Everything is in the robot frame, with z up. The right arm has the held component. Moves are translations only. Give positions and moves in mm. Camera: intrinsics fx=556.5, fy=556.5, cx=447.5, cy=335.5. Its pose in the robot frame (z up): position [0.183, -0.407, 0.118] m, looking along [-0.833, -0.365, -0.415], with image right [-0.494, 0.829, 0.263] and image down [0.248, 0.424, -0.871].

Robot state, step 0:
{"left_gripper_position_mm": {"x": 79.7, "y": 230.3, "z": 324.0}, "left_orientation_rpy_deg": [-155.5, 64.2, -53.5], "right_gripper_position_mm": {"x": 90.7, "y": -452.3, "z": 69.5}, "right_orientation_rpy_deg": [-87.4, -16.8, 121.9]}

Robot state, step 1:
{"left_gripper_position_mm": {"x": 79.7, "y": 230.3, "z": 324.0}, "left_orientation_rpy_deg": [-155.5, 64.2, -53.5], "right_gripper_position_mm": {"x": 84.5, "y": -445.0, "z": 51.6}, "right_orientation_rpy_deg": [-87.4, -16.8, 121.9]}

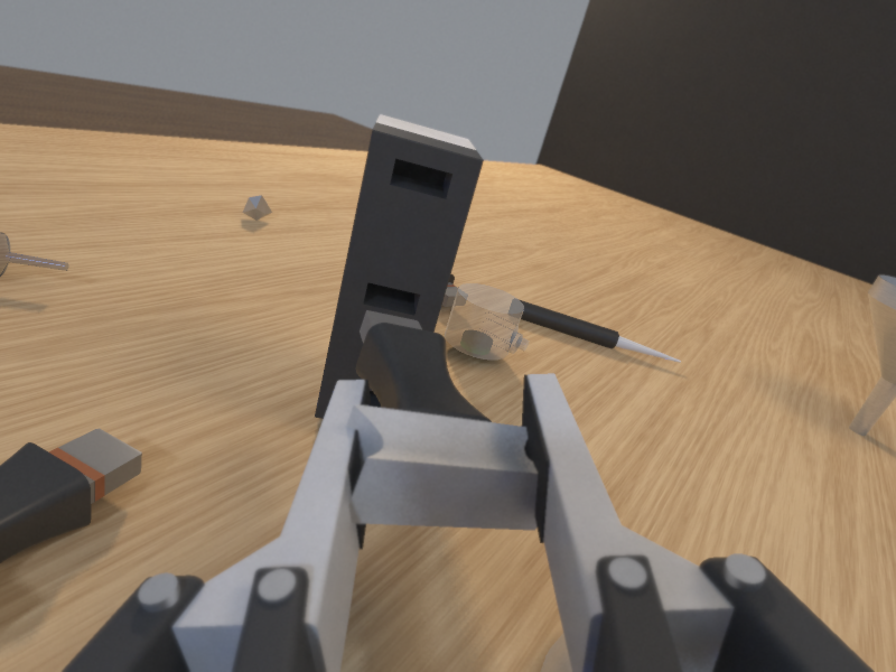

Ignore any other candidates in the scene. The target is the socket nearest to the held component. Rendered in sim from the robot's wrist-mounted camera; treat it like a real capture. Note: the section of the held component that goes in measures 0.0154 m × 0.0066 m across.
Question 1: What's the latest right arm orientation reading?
[-87.4, -16.8, 121.9]
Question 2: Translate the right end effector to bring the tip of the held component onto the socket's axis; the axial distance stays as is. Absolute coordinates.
{"x": 84.5, "y": -445.0, "z": 53.8}
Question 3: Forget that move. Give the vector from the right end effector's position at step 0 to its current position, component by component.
{"x": -6.2, "y": 7.3, "z": -17.9}
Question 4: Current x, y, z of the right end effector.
{"x": 84.5, "y": -445.0, "z": 51.6}
